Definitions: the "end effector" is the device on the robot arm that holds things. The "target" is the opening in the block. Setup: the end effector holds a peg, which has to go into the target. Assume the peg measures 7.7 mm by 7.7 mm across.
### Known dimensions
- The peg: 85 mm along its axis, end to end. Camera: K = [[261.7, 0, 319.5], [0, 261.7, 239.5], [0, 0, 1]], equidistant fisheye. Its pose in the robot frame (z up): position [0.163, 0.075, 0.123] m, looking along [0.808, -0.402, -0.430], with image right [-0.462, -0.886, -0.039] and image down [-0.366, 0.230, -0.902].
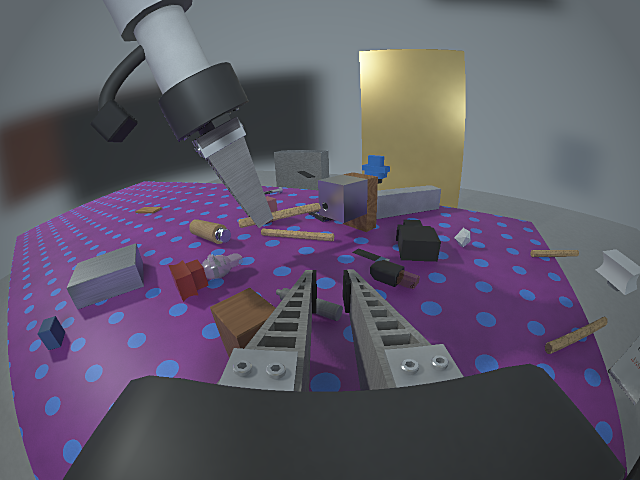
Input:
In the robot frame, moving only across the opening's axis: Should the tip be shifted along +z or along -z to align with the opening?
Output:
-z

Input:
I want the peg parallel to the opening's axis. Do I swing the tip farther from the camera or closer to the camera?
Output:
Farther

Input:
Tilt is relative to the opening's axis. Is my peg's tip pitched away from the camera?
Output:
No.

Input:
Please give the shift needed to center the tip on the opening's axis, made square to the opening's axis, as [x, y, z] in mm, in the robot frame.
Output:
[0.1, 0.0, -2.1]

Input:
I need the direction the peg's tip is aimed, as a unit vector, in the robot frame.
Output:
[0.05, -1.00, -0.01]

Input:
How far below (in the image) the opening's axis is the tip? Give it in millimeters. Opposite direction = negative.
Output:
-2

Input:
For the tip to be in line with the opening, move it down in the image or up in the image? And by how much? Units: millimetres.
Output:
Down, 2 mm

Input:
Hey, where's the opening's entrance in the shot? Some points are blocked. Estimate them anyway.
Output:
[324, 206]

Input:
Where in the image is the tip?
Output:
[318, 206]

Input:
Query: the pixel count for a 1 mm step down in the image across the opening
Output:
0.9

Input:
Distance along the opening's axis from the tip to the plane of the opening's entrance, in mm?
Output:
9 mm

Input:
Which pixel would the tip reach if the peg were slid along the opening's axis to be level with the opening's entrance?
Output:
[324, 204]

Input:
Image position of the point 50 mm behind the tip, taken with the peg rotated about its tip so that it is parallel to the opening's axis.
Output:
[279, 219]
